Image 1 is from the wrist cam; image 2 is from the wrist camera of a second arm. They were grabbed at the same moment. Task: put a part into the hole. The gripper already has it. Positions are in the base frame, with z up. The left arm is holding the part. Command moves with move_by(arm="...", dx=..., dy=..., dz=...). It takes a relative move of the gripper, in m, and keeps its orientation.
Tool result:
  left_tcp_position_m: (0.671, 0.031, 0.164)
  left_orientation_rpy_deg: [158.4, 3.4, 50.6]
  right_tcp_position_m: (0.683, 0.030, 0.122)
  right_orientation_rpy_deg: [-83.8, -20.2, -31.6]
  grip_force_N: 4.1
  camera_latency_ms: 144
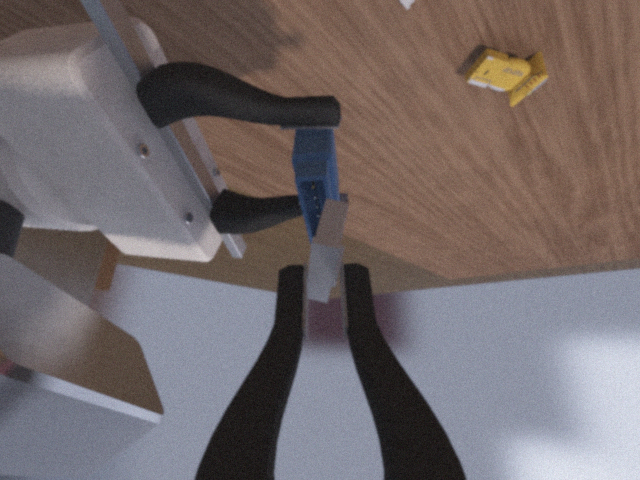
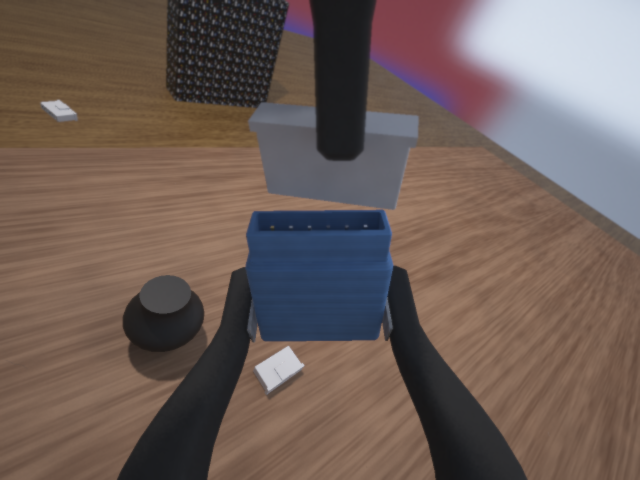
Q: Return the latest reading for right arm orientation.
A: [-83.8, -20.2, -31.6]
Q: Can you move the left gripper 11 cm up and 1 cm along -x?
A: move_by(arm="left", dx=-0.010, dy=0.000, dz=0.110)
